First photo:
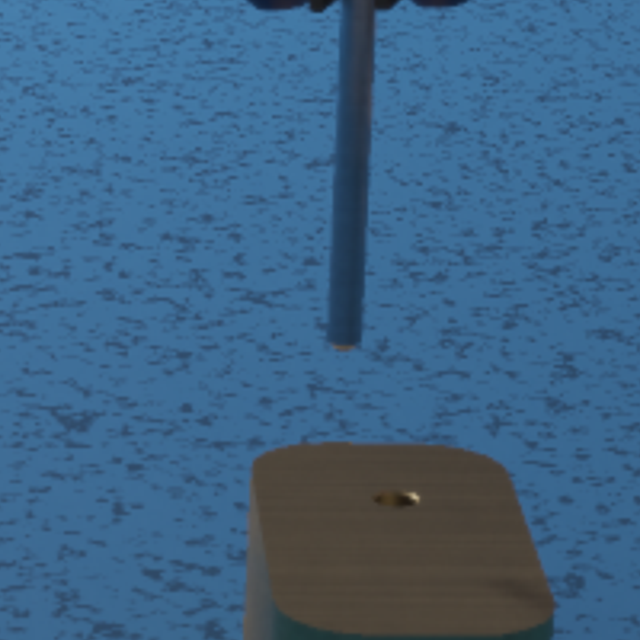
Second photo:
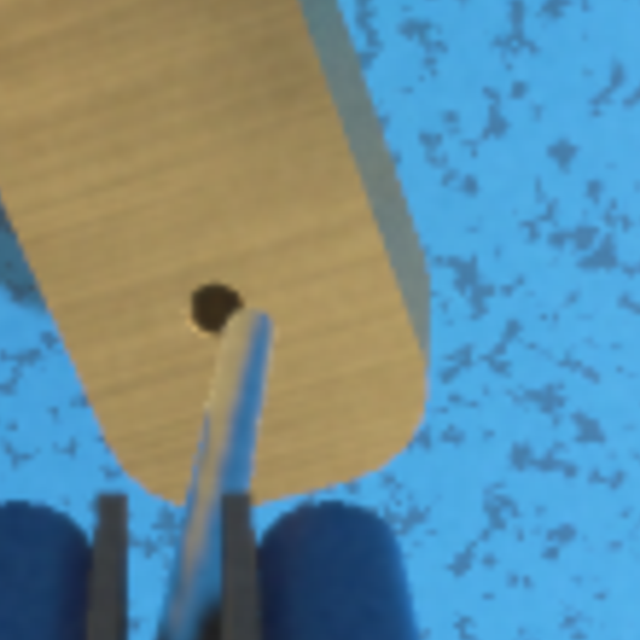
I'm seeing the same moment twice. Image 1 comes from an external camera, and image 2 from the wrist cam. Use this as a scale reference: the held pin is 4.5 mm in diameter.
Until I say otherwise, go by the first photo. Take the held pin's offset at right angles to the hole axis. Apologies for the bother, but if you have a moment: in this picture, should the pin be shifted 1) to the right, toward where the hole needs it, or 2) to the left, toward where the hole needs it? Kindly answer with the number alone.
1
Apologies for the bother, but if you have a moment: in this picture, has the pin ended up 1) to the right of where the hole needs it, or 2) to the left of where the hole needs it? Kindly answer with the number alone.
2
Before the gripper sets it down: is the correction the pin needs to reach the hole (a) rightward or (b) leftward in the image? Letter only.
a
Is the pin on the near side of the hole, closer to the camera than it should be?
Yes
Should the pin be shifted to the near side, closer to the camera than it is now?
No
